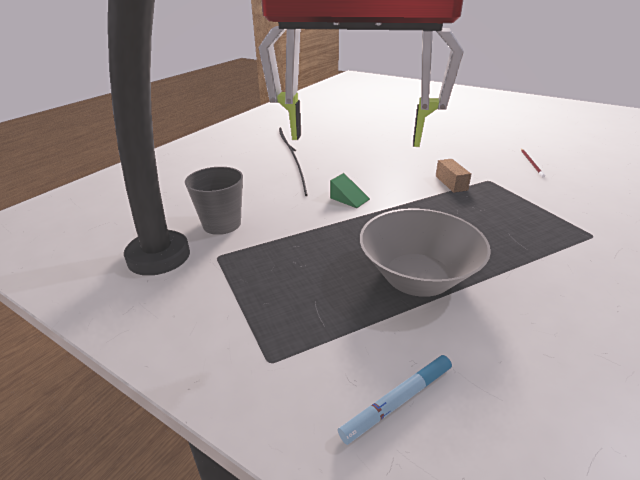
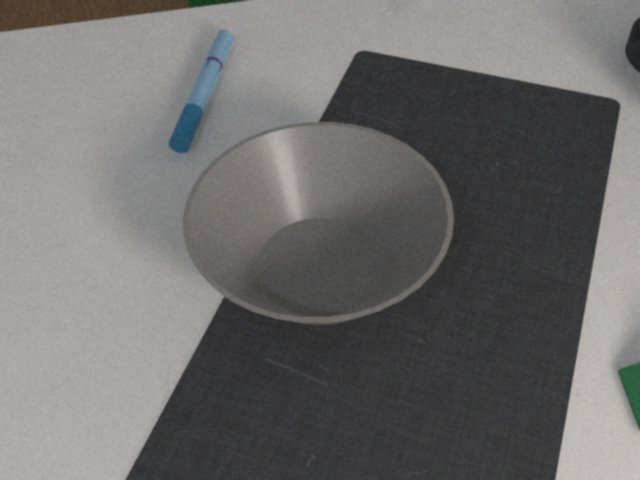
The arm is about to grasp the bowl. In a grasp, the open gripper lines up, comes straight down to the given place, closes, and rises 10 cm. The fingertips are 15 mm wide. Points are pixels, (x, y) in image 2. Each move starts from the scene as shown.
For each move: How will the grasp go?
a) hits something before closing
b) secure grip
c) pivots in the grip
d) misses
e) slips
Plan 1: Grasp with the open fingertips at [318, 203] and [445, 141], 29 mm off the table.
c
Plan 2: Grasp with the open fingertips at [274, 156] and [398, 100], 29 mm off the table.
a
